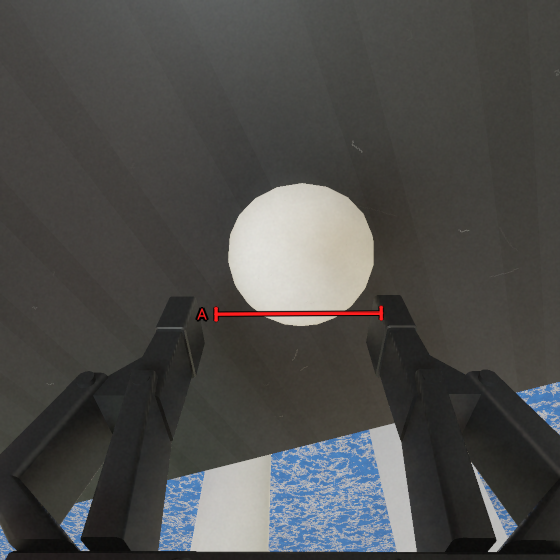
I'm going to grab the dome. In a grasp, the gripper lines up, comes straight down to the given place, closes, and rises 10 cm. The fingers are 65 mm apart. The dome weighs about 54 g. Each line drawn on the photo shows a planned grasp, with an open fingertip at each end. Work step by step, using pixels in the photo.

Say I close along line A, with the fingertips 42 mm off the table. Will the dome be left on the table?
Open fingertips: (216, 314) and (381, 313)
Way in: clear.
Between the pads: nothing. They close 7 mm short of it.
Answer: Yes
